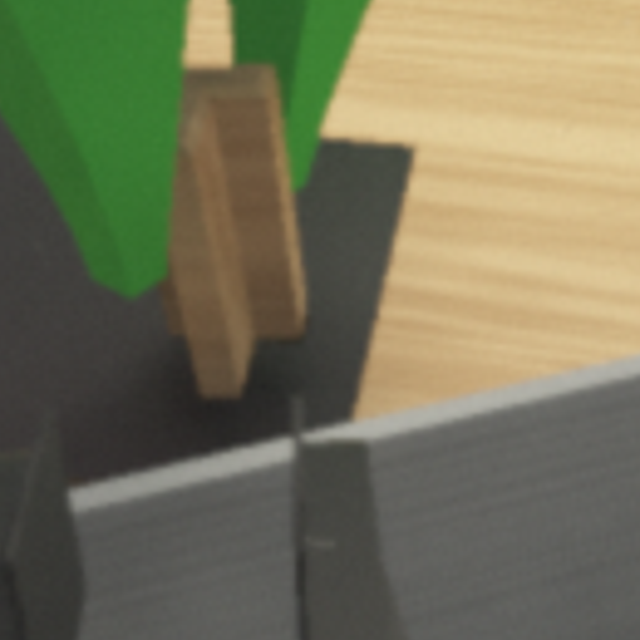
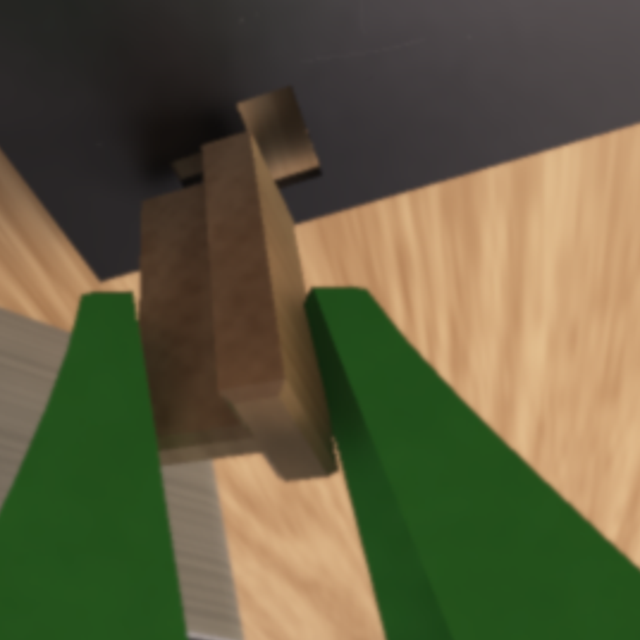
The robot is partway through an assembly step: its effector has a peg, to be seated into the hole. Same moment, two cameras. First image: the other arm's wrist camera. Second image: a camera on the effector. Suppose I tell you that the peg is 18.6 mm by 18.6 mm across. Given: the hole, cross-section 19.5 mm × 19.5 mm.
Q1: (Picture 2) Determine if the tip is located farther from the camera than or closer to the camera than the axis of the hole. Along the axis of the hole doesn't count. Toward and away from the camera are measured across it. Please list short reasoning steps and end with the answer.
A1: Picture 2: tip at (208, 190), hole at (240, 155)
Picture 1: tip at (232, 354), hole at (232, 347)
Let g be the gap along the axis, d the offset away from picture 2's camera, and s the offset to the right in picture 2
s ≈ -5.7 mm
In picture 2 it looks 3.8 mm out along the axis: 0.73 g + 0.69 d + 0.02 s = 3.8
In picture 1 it looks -1.0 mm out along the axis: 0.79 g - 0.22 d + 0.57 s = -1.0
Solving: g = 3.4 mm, d = 2.1 mm
Final answer: farther
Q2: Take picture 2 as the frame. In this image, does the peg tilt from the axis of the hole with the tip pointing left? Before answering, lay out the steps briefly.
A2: Tip at (208, 190)
30 mm back along its center line: (220, 372)
If it were straight, that would be at (253, 380)
The difference has a component of 28.4 px left
At about 8.82 px/mm, that's 28.4 / 8.82 = 3.2 mm
Its rear end leans asin(3.2 / 30) = 6° that way, so its tip points right
Final answer: no
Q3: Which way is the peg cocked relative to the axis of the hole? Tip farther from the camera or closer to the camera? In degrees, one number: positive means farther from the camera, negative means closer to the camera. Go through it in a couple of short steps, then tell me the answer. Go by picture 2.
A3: Tip at (208, 190)
30 mm back along its center line: (220, 372)
If it were straight, that would be at (253, 380)
The difference has a component of 11.3 px closer to the camera
At about 4.4 px/mm, that's 11.3 / 4.4 = 2.6 mm
Its rear end leans asin(2.6 / 30) = 5° that way, so its tip points farther from the camera
Final answer: 5
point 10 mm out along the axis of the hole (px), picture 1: (230, 289)
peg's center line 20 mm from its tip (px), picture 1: (210, 238)
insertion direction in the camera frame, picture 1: [0.00, 0.73, 0.69]
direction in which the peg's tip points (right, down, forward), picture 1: [0.11, 0.67, 0.74]
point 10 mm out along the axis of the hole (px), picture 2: (255, 206)
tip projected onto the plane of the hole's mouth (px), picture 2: (204, 174)
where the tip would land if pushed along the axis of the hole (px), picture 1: (233, 373)
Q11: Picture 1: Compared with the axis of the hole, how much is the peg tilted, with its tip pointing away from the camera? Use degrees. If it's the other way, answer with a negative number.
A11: 4
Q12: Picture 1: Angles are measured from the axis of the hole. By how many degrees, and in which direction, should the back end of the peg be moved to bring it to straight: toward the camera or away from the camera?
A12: 4°, away from the camera
